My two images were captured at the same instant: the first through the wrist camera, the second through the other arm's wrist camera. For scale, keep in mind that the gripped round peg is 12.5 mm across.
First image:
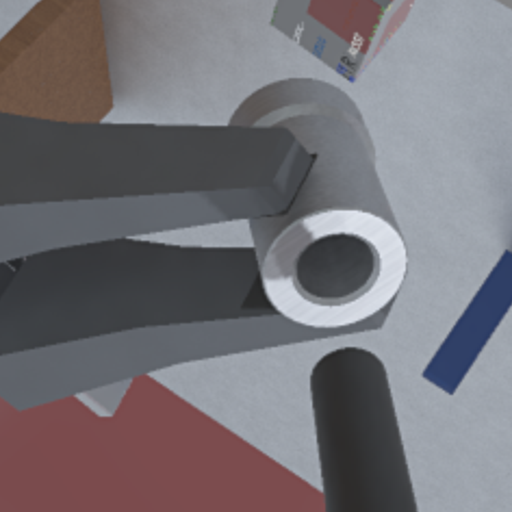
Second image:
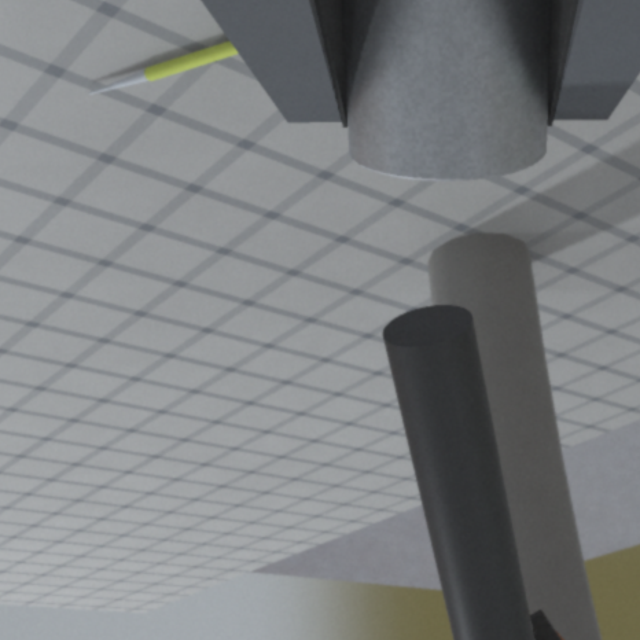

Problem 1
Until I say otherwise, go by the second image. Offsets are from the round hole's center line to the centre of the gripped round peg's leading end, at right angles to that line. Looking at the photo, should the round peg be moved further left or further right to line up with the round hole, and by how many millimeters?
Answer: Further right, 3.0 mm

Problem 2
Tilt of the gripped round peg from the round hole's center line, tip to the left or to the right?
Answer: left

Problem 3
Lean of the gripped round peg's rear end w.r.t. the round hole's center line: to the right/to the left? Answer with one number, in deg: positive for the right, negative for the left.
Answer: +10

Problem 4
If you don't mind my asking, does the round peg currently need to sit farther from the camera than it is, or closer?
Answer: farther

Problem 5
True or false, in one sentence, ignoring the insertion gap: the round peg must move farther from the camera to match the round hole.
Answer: True, it must move farther from the camera.
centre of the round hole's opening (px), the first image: [336, 270]
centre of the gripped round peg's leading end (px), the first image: [348, 380]
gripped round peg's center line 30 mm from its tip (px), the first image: [369, 497]
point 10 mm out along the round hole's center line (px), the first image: [347, 305]
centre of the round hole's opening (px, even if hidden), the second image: [447, 151]
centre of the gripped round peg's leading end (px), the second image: [427, 325]
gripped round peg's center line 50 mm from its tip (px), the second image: [488, 610]
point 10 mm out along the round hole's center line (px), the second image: [448, 223]
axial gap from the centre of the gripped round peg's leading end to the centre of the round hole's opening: 22.9 mm
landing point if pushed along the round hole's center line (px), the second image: [424, 162]
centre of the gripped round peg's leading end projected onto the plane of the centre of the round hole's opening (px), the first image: [323, 295]
